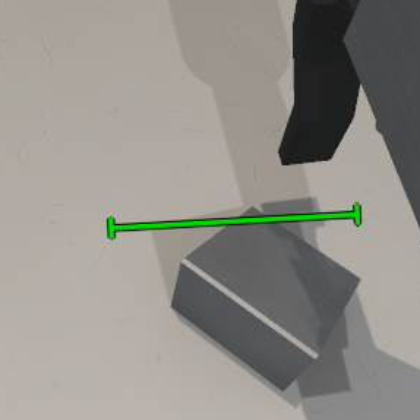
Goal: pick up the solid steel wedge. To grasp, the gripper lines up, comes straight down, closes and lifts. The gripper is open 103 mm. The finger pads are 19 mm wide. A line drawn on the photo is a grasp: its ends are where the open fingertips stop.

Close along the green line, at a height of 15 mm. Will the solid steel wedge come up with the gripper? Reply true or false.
false
